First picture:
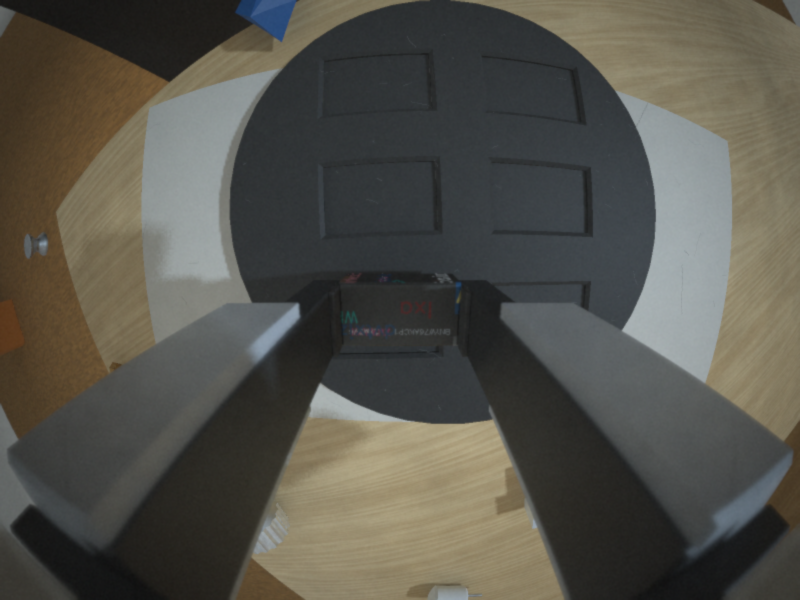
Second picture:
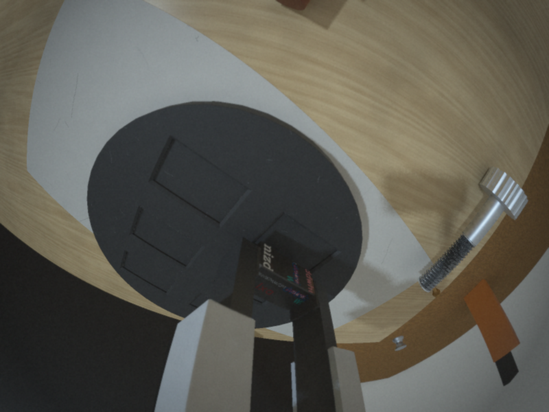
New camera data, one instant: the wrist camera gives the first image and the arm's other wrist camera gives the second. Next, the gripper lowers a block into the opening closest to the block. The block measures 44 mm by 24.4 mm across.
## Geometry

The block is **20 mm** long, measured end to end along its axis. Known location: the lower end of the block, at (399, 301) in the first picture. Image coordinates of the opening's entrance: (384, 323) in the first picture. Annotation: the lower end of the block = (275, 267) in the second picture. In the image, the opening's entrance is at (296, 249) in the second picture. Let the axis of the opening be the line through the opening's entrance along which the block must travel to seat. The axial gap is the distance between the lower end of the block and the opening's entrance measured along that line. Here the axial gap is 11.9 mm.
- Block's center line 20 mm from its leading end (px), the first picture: (399, 315)
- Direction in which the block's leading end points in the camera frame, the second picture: [0.00, -0.51, 0.86]
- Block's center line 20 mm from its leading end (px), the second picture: (275, 291)
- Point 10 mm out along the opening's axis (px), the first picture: (383, 329)
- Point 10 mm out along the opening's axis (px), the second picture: (297, 259)
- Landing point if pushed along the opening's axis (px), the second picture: (275, 254)
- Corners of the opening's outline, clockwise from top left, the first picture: (328, 291), (439, 288), (439, 353), (334, 355)

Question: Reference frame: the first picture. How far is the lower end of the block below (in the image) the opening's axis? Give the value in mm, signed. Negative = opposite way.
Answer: -13.4

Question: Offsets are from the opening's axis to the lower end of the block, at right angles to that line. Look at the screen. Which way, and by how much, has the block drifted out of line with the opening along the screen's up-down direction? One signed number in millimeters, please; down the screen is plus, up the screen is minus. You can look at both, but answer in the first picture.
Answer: -13.4 mm

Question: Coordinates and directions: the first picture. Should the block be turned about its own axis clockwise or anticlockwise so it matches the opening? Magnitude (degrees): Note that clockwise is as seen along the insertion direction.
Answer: Anticlockwise, 2°
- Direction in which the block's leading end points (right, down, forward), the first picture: [0.00, -0.25, 0.97]
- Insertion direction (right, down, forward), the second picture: [0.01, -0.54, 0.84]
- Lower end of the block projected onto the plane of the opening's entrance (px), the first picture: (400, 295)

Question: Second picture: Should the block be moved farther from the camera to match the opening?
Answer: No

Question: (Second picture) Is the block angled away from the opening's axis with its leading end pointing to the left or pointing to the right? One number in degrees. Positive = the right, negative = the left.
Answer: -1

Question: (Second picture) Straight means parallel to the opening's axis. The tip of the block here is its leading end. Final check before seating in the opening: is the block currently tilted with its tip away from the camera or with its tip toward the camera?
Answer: It is tilted with its tip 2° away from the camera.

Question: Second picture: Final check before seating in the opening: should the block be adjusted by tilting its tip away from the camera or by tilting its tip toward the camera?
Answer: It should be adjusted by tilting its tip 2° toward the camera.
